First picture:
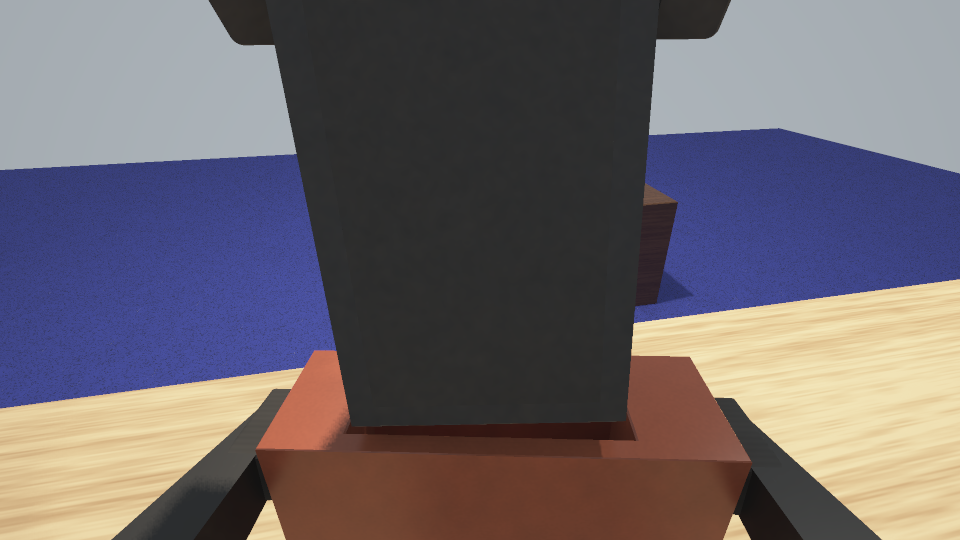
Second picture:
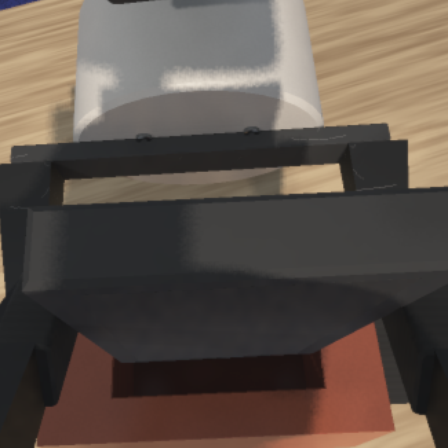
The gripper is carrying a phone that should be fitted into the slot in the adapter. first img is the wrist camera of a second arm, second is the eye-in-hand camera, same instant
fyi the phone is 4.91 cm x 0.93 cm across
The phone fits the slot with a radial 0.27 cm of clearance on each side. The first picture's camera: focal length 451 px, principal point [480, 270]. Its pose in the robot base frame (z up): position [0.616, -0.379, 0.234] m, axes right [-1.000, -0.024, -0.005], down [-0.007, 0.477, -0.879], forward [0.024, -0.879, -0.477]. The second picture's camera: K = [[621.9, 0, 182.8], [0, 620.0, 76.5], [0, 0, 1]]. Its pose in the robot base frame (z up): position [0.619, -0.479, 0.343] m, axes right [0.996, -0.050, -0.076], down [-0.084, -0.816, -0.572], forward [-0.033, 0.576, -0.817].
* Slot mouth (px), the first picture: [489, 407]
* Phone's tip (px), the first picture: [487, 410]
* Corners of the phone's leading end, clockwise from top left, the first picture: [369, 400], [609, 394], [619, 421], [358, 426]
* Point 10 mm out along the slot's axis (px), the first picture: [489, 368]
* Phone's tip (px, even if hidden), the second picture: [216, 339]
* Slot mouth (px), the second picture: [216, 361]
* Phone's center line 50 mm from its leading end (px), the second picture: [224, 311]
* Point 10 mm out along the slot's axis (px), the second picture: [215, 354]
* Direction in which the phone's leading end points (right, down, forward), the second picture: [0.02, 0.48, 0.88]
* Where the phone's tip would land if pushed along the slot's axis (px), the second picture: [216, 341]
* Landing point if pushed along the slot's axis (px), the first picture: [487, 424]
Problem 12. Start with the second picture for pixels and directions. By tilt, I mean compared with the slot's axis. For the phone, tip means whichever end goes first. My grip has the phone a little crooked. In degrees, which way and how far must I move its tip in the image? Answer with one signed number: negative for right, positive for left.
-3°
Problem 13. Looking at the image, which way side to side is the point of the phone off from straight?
Left
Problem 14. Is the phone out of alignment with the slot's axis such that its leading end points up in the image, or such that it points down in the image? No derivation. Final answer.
Up
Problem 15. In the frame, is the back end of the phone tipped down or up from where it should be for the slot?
down
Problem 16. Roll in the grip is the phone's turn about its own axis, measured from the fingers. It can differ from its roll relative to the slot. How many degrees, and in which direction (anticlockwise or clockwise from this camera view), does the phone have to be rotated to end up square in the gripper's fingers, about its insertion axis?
4°, clockwise
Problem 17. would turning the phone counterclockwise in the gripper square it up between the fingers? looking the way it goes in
no
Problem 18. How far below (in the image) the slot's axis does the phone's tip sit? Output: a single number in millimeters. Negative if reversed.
-4.7
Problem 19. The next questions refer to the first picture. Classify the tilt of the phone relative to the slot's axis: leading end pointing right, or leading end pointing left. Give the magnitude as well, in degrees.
Right, 3°
